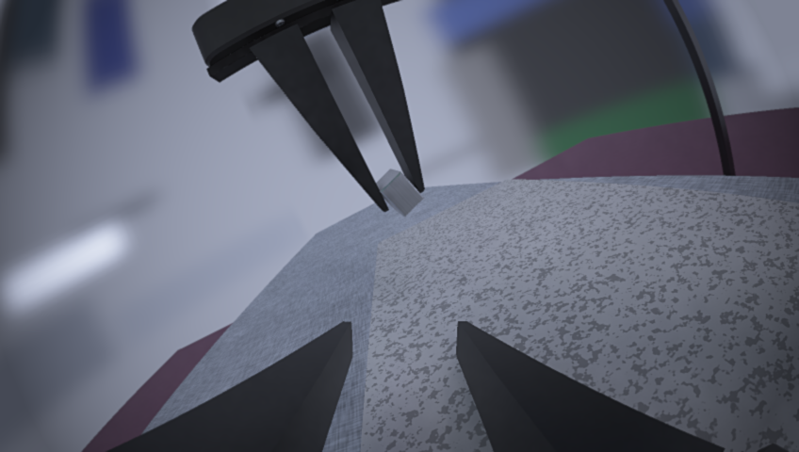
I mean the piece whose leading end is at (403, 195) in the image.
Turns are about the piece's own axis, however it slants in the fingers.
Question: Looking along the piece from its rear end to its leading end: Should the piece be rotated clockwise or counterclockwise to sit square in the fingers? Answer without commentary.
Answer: counterclockwise

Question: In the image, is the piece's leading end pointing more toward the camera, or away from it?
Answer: toward
